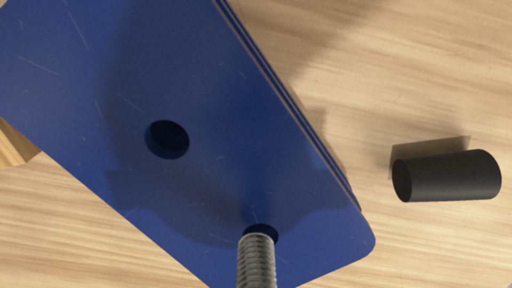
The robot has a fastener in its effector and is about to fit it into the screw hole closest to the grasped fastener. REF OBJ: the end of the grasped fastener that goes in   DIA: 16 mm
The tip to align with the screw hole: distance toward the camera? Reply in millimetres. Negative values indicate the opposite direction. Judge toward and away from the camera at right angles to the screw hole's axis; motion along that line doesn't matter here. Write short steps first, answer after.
Tip at (256, 244), screw hole at (260, 237)
Gap along the axis ≈ 8.4 mm
Pushed straight in, it lands at (256, 229)
Its miss has a component of 7.3 px toward the camera
Scale that way ≈ 1.56 px/mm
Offset = 7.3 / 1.56 = 4.7 mm
=> -4.7
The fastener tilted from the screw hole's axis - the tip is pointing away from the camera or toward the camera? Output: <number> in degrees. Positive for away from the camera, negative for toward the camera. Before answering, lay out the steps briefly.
If it were straight, the fastener would be seen about 48° from end-on
It's seen about 48° from end-on
Its tail end leans 48 - 48 = 0°
=> 0
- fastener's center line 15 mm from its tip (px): (256, 274)
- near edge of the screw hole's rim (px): (260, 223)
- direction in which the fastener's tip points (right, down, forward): [-0.01, -0.46, 0.89]
